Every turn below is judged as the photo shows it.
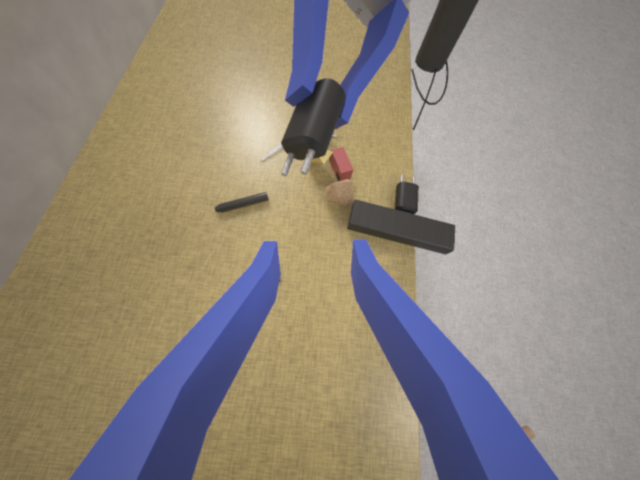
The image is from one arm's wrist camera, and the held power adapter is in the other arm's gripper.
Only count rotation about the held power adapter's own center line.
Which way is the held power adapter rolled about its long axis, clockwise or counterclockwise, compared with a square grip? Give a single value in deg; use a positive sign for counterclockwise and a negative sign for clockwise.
-13
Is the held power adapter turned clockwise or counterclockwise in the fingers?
Clockwise
